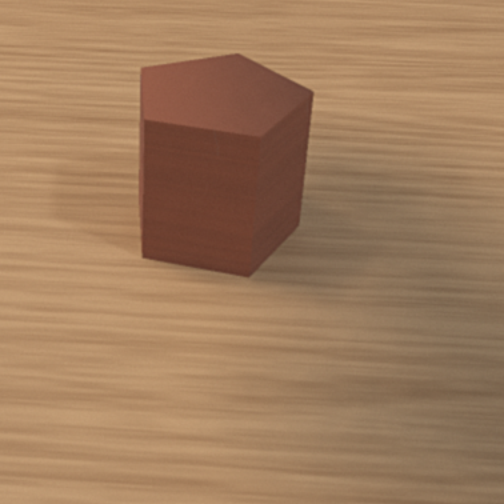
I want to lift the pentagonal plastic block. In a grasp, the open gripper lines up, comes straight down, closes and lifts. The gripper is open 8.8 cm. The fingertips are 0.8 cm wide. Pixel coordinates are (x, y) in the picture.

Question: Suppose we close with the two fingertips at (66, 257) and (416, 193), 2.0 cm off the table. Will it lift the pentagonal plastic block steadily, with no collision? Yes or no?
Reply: No
